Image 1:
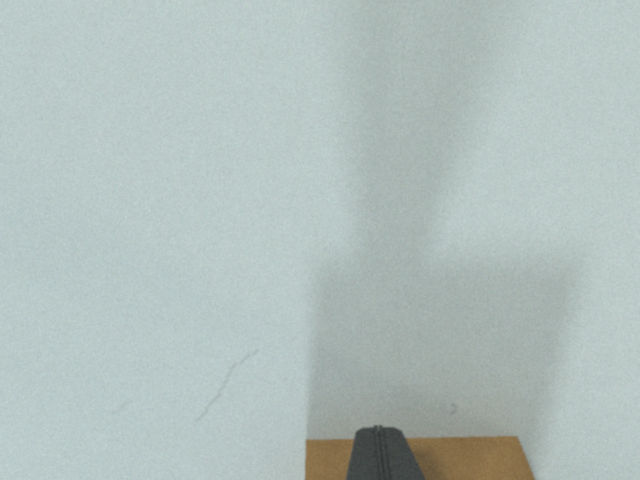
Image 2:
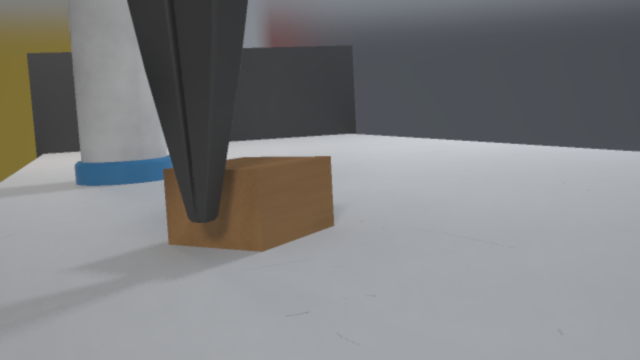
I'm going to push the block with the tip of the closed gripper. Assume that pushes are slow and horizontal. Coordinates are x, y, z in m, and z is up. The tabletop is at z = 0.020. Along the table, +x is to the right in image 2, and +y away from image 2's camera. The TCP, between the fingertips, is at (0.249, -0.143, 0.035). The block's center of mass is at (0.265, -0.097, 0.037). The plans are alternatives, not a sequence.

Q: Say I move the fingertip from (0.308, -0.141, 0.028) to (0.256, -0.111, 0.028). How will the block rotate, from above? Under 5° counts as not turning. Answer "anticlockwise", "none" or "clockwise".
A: clockwise

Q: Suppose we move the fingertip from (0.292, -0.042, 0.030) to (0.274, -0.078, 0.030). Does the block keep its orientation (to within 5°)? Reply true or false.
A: true

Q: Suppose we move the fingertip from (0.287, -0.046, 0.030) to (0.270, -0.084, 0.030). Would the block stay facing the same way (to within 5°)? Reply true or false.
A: true

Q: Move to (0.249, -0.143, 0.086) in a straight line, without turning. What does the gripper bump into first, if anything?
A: Nothing

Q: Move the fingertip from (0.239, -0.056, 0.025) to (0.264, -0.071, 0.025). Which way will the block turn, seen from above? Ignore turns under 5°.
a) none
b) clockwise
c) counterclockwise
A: b

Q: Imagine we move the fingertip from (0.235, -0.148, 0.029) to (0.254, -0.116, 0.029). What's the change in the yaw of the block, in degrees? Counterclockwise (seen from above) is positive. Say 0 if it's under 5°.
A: 0

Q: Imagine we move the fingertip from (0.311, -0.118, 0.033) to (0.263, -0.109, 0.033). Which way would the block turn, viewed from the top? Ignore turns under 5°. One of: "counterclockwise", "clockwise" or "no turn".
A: clockwise

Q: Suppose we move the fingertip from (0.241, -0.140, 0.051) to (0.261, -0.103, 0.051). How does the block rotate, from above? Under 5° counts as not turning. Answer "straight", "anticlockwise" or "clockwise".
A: straight

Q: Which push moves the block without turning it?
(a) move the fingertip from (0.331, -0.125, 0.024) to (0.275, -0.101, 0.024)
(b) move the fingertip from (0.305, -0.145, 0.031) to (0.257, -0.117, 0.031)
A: (a)
